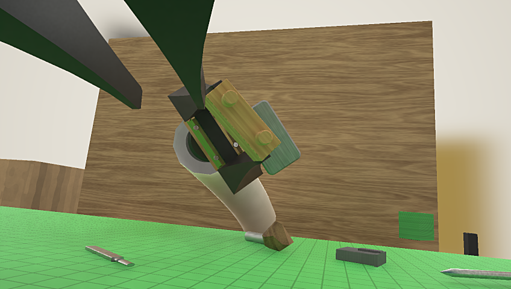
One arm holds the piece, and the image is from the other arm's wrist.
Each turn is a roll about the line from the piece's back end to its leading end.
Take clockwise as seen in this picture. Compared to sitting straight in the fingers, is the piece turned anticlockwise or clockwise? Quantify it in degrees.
8 deg anticlockwise
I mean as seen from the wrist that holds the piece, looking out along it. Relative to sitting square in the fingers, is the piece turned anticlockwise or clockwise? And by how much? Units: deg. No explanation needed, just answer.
8 deg clockwise
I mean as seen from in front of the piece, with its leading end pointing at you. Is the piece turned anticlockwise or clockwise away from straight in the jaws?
Anticlockwise
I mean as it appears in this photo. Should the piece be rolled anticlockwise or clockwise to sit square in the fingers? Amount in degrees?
8 deg clockwise
